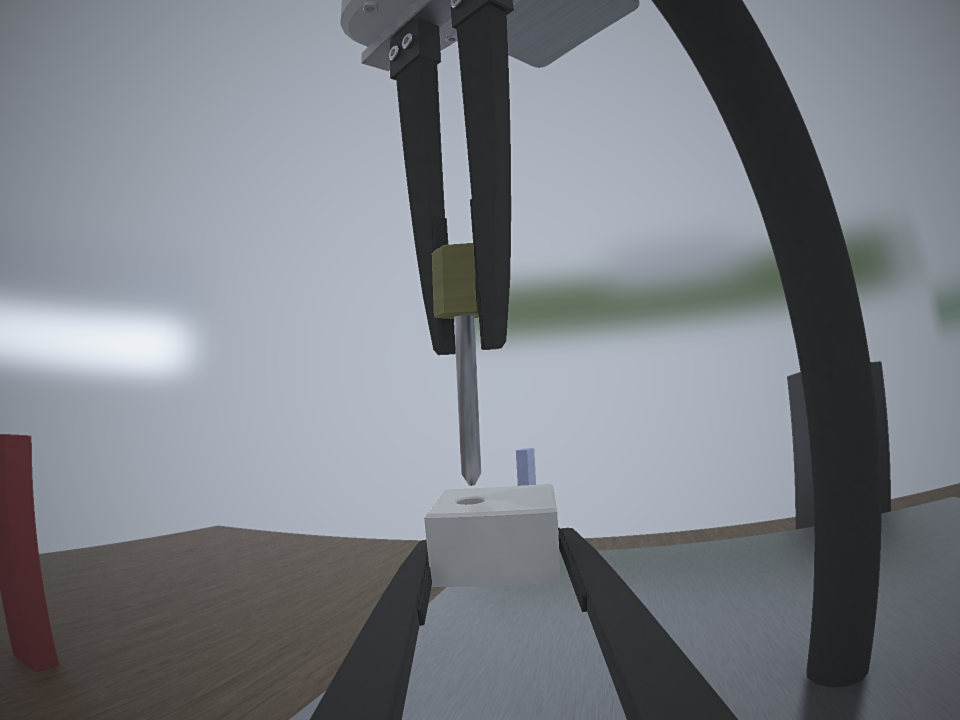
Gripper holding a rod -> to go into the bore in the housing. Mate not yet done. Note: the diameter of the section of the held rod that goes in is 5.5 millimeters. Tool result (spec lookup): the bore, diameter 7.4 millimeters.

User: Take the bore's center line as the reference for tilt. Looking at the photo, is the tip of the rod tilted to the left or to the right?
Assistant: To the left.
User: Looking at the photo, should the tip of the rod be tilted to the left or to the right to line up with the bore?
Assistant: To the right.
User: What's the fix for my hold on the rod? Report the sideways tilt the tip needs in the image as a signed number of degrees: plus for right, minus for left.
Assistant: 2°
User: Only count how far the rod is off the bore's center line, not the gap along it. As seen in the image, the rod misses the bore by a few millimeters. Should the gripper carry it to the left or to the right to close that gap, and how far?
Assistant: To the left, 0.8 mm
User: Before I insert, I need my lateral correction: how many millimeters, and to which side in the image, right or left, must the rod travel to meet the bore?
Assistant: 0.8 mm, left
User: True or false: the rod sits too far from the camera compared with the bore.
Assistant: True
